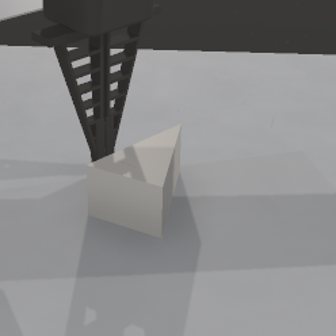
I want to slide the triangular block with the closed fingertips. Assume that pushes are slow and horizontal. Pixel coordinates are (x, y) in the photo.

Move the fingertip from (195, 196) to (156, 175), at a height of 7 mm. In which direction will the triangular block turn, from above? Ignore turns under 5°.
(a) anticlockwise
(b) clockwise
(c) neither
a

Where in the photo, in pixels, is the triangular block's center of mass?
(144, 182)
